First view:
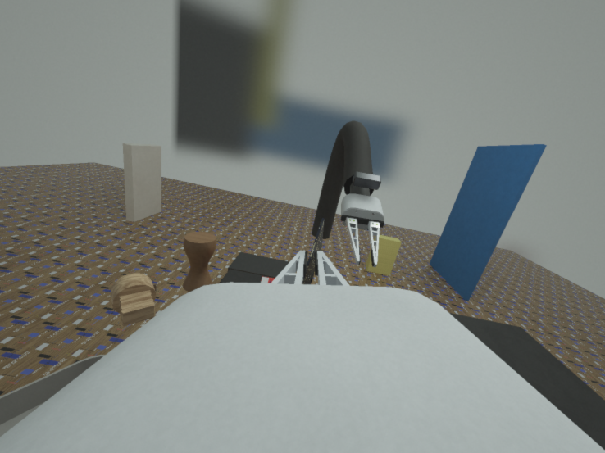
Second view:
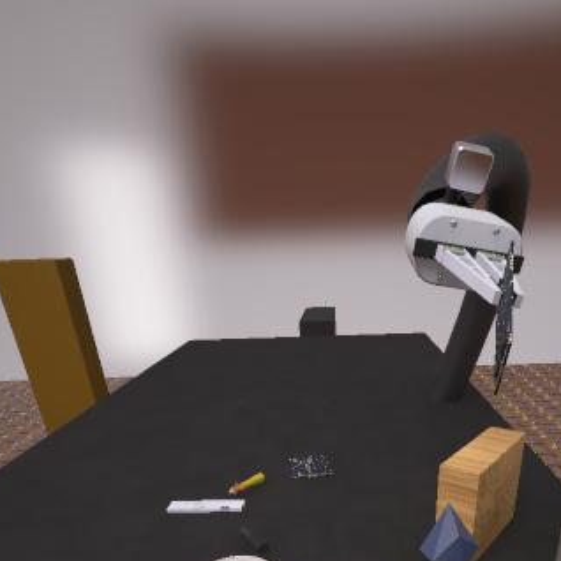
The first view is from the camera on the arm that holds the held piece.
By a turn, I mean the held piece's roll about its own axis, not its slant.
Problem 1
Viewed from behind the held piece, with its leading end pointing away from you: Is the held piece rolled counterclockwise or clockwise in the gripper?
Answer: clockwise
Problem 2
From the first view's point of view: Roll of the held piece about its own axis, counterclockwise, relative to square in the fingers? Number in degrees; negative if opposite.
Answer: -16
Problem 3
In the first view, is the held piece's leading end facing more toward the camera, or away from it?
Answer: away
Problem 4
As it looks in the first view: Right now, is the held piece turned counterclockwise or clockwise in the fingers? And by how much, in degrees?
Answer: clockwise, 16°
